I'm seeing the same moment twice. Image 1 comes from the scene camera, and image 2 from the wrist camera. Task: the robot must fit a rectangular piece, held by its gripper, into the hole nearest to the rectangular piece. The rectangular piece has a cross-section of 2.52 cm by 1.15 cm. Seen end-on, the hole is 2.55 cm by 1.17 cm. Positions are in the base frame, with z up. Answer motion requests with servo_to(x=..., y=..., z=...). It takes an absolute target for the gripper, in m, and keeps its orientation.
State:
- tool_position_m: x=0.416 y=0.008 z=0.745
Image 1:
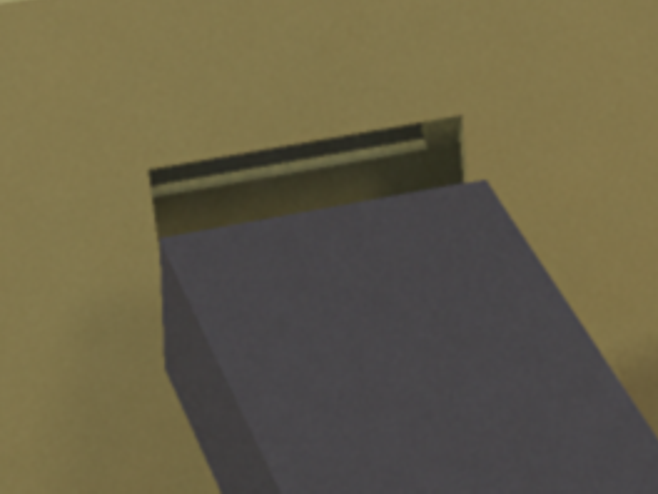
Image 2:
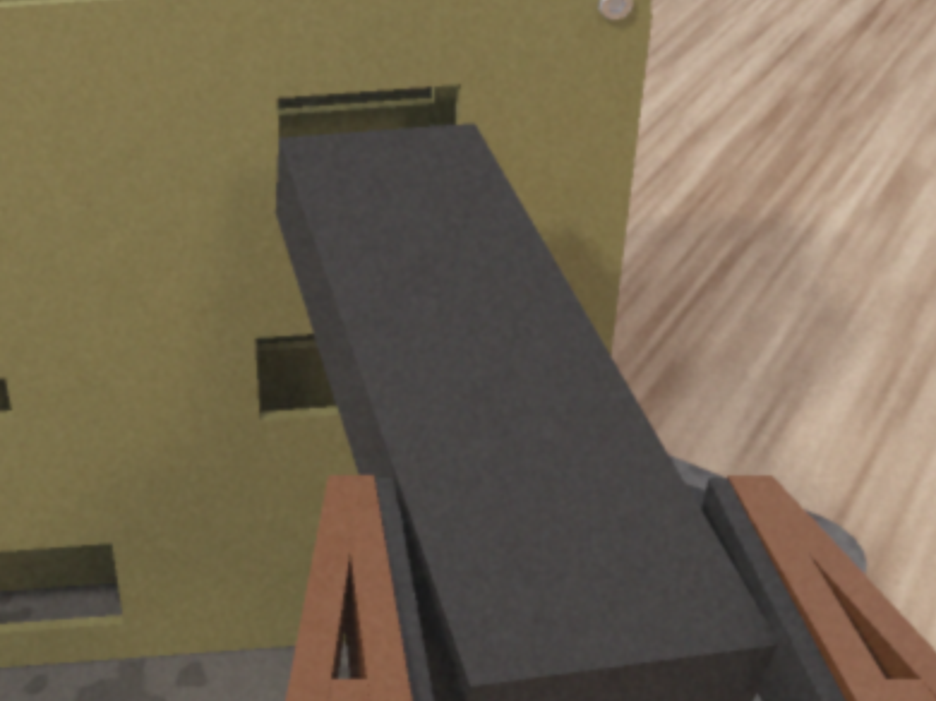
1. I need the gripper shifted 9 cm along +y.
servo_to(x=0.416, y=0.098, z=0.745)
